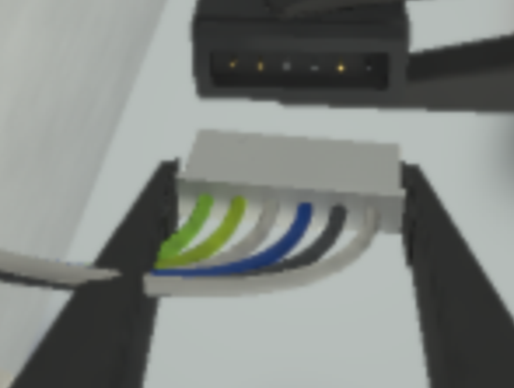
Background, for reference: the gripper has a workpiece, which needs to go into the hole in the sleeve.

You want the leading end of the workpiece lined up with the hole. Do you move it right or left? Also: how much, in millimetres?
0 mm

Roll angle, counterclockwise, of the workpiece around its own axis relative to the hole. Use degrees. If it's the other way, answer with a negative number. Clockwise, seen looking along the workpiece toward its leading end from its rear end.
0.0

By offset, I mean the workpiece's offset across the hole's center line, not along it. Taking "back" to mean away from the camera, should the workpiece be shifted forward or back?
forward

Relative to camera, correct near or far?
Near

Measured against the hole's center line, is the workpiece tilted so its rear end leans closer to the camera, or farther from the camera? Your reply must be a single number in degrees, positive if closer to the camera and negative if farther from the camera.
-5.3
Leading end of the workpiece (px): [298, 153]
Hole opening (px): [300, 70]
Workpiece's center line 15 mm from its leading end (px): [289, 204]
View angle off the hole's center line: 27.3°
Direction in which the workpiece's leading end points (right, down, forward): [0.10, -0.62, 0.78]
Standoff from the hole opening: 30 mm
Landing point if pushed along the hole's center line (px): [298, 80]
